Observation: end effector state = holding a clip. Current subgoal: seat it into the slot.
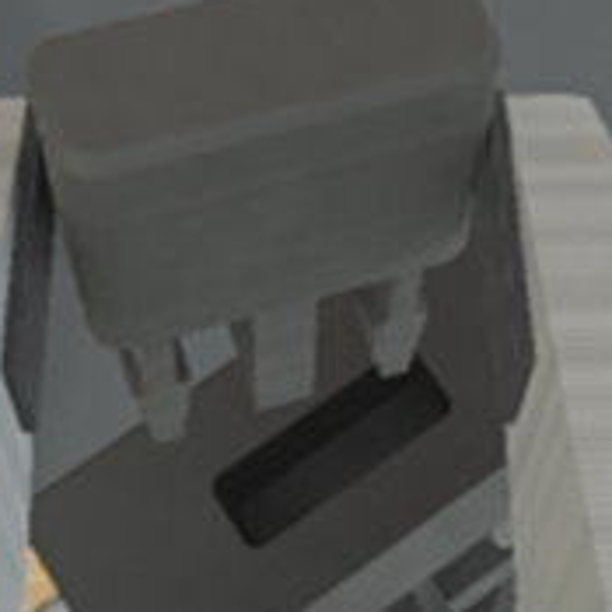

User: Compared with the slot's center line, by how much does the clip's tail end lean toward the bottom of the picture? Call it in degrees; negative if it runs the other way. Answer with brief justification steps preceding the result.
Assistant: Tip at (270, 364)
30 mm back along its center line: (268, 150)
If it were straight, that would be at (204, 250)
The difference has a component of 104.4 px toward the top of the picture
At about 14.74 px/mm, that's 104.4 / 14.74 = 7.1 mm
Its tail end leans asin(7.1 / 30) = 14° that way, so its tip points toward the bottom of the picture
Answer: -14
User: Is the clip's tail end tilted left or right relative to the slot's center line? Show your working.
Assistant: Tip at (270, 364)
30 mm back along its center line: (268, 150)
If it were straight, that would be at (204, 250)
The difference has a component of 58.6 px right
At about 15.53 px/mm, that's 58.6 / 15.53 = 3.8 mm
Its tail end leans asin(3.8 / 30) = 7° that way, so its tip points left
Answer: right
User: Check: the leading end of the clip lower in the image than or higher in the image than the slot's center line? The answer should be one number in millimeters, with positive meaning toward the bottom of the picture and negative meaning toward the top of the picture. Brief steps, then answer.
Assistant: Tip at (270, 364), slot at (331, 445)
Gap along the axis ≈ 25.9 mm
Pushed straight in, it lands at (306, 426)
Its miss has a component of 19.4 px toward the top of the picture
Scale that way ≈ 10.15 px/mm
Offset = 19.4 / 10.15 = 1.9 mm
Answer: -1.9
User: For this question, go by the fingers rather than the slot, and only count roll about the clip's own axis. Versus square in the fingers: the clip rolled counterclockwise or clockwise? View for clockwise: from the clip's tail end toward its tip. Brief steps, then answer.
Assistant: Across its tip, its midline runs from (143, 400) to (392, 328)
Square in the fingers, that would run from (139, 366) to (400, 362)
So it's rolled about 17° counterclockwise
Answer: counterclockwise
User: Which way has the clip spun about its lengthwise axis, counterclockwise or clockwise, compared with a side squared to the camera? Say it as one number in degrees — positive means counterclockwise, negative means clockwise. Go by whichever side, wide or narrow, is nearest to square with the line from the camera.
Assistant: 17
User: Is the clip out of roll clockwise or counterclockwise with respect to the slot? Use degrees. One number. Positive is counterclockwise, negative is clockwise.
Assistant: -15
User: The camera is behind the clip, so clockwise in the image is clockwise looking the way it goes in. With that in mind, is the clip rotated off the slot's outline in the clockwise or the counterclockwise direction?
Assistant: It's rotated off in the clockwise direction.
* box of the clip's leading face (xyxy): [131, 290, 409, 443]
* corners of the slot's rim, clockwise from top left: (204, 483), (408, 340), (458, 408), (251, 555)
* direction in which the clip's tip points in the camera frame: [-0.04, 0.55, 0.83]
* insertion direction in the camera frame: [0.09, 0.34, 0.94]
